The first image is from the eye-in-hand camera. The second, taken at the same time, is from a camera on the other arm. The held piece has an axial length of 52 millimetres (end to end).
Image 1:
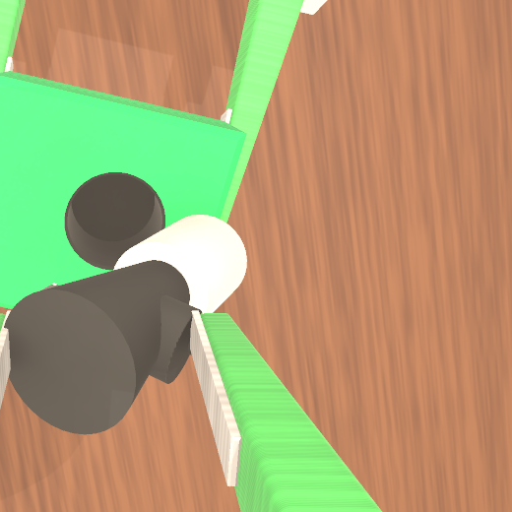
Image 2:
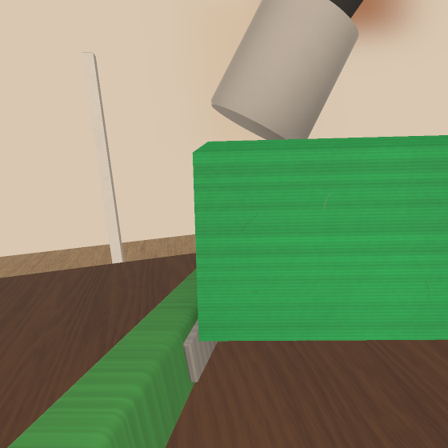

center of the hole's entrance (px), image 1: (114, 222)
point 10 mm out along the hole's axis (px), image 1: (115, 235)
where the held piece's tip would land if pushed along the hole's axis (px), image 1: (200, 250)
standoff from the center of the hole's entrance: 4.6 mm

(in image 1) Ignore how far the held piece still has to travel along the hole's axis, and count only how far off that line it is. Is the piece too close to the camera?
No.

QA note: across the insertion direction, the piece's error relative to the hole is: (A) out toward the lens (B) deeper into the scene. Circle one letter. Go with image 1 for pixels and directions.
B
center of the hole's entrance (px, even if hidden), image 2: (360, 152)
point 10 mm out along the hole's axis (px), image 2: (359, 91)
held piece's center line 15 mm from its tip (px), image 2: (295, 50)
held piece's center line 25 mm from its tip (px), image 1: (151, 297)

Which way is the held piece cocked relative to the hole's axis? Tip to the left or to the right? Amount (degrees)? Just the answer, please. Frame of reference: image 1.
26° right

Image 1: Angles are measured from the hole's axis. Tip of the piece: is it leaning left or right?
Right.
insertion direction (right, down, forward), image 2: [0.02, 1.00, 0.04]
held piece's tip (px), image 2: (255, 128)
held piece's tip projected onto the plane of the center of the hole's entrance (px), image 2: (256, 156)
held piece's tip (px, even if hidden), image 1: (203, 257)

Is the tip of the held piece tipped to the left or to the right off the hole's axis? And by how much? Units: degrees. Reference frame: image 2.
28° left

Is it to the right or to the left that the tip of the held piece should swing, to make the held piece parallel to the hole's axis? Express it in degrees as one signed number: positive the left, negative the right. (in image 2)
-28

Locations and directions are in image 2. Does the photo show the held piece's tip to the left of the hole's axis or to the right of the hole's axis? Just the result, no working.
left

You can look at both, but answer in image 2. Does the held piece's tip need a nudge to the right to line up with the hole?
yes
